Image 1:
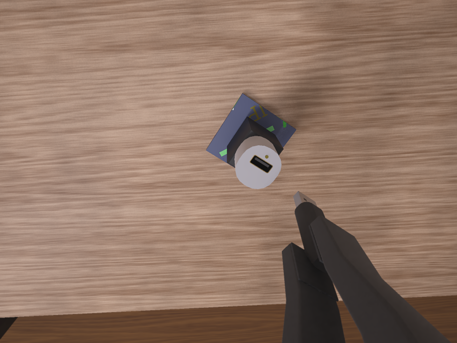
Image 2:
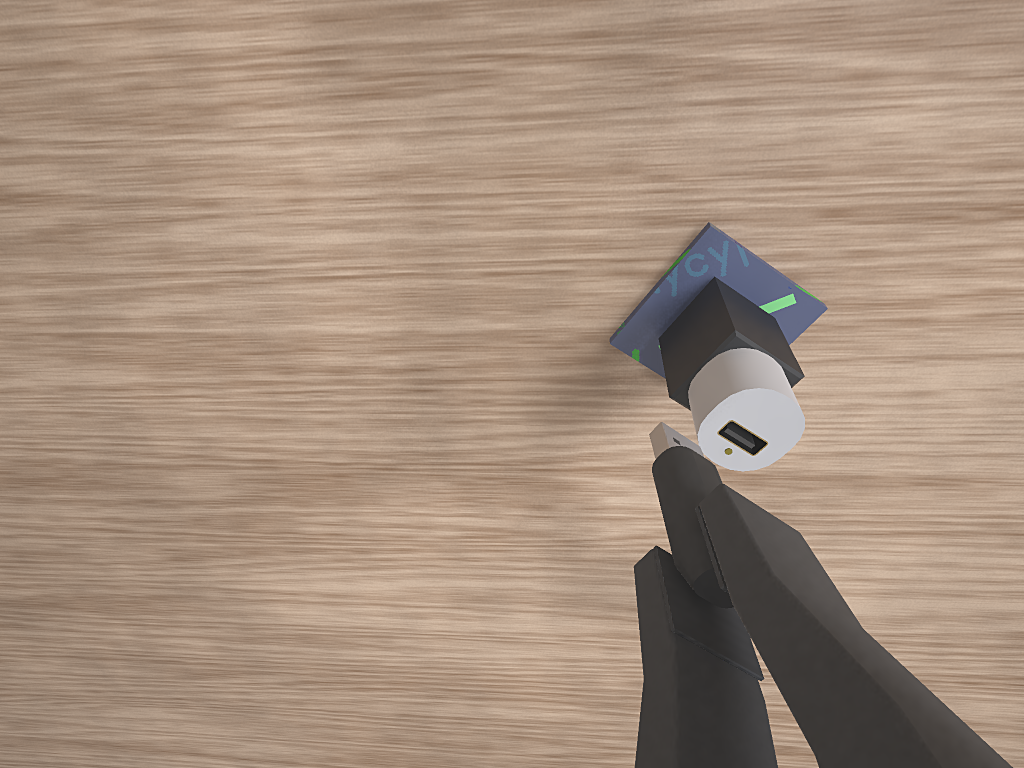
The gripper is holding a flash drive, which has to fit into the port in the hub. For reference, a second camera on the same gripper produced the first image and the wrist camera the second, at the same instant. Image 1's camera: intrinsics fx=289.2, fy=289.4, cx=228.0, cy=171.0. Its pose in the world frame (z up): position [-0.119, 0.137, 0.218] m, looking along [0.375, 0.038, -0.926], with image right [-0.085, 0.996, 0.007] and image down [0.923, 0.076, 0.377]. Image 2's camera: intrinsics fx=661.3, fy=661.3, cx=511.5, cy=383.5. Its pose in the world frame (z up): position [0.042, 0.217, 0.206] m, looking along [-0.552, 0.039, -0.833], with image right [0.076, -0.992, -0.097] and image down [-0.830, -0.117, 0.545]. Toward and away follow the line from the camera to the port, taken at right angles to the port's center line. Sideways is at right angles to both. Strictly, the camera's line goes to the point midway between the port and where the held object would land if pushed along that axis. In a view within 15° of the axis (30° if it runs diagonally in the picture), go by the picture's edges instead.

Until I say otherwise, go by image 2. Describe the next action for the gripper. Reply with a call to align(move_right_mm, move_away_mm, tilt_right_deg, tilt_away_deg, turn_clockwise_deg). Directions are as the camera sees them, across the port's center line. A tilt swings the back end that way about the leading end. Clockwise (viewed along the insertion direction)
align(15.9, 19.1, -5, 4, -2)
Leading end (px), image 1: [304, 199]
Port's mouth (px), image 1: [261, 164]
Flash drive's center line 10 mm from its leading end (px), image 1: [307, 209]
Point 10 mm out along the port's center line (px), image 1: [263, 170]
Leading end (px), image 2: [674, 440]
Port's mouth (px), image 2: [742, 438]
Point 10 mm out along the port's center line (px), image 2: [750, 462]
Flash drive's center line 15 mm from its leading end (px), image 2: [686, 478]
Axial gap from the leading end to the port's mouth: 19.2 mm
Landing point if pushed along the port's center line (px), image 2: [666, 394]
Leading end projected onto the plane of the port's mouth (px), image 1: [296, 184]
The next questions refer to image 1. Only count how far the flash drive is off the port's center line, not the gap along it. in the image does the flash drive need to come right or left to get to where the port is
left
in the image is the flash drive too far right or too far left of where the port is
too far right
